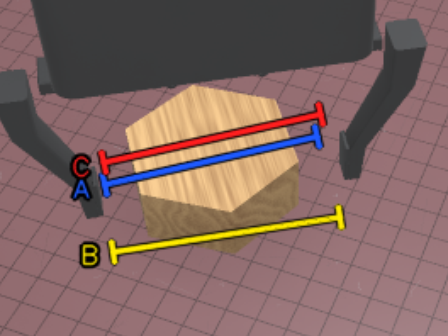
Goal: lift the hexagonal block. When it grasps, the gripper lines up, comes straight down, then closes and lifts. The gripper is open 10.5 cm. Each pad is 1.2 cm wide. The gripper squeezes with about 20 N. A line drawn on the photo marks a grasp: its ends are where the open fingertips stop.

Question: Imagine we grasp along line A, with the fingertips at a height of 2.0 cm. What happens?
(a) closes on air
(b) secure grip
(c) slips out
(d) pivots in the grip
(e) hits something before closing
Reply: b
